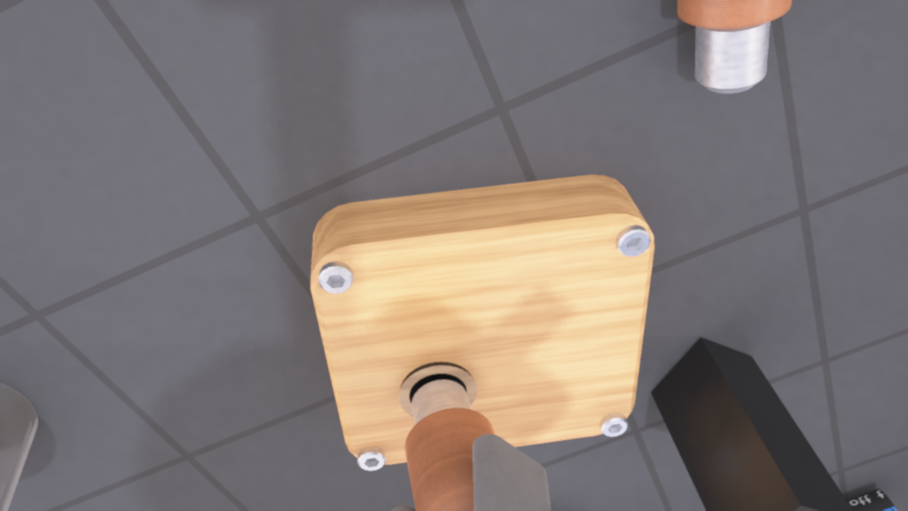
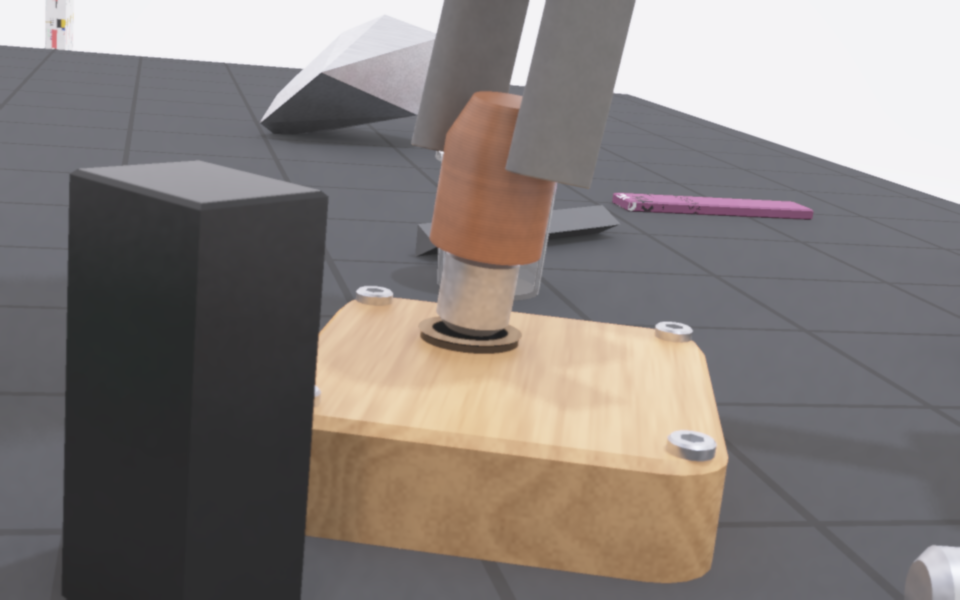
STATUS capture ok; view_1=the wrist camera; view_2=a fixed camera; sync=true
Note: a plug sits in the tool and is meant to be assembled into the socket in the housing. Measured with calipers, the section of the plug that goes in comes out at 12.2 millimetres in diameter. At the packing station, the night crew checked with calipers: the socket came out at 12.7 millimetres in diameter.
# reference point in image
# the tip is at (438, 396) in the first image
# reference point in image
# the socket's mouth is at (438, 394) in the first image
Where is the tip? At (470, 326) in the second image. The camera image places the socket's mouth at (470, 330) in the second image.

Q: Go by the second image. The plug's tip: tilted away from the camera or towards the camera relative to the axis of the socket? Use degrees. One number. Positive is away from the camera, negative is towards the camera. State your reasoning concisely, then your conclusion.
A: If it were straight, the plug would be seen about 75° from end-on
It's seen about 70° from end-on
Its rear end leans 75 - 70 = 5° towards the camera, so its tip points away from the camera
So: 5
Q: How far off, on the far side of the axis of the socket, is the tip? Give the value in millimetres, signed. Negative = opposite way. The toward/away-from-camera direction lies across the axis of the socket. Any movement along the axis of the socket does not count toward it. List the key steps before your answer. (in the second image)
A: The second image: tip at (470, 326), socket at (470, 330)
The first image: tip at (438, 396), socket at (438, 394)
Let g be the gap along the axis, d the offset away from the second image's camera, and s the offset to the right in the second image
s ≈ 0.0 mm
In the second image it looks 0.6 mm out along the axis: 0.96 g + 0.27 d = 0.6
In the first image it looks -0.1 mm across the axis (right is positive): -1.0 d - 0.06 s = -0.1
Solving: g = 0.6 mm, d = 0.1 mm
So: 0.1
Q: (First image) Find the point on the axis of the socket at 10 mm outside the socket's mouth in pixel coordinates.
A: (443, 429)
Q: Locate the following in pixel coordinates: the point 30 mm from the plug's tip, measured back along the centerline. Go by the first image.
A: (466, 505)
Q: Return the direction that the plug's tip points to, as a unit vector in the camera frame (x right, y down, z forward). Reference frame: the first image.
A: [-0.19, -0.50, 0.84]
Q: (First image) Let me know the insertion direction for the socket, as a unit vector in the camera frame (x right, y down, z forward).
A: [-0.12, -0.58, 0.80]
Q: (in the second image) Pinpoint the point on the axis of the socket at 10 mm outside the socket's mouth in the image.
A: (476, 271)
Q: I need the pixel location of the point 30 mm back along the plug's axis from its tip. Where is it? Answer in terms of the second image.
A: (502, 150)
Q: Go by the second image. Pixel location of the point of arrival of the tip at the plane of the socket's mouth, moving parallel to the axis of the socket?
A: (470, 329)
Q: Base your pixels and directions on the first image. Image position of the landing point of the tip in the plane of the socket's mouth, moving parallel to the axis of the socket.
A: (437, 394)
